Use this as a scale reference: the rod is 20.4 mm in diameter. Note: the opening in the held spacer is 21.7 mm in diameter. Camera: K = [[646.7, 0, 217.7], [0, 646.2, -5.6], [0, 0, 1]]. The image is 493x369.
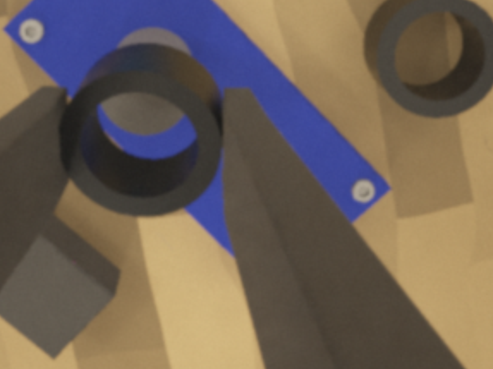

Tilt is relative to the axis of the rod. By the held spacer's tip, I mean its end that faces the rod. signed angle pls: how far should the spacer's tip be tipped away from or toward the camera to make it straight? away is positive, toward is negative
+10°
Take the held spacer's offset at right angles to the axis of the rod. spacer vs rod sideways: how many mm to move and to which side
2.4 mm, left
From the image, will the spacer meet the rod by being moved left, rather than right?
Yes
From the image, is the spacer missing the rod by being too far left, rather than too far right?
No
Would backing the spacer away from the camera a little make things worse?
Yes
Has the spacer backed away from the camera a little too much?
Yes
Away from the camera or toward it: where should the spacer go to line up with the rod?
Toward it
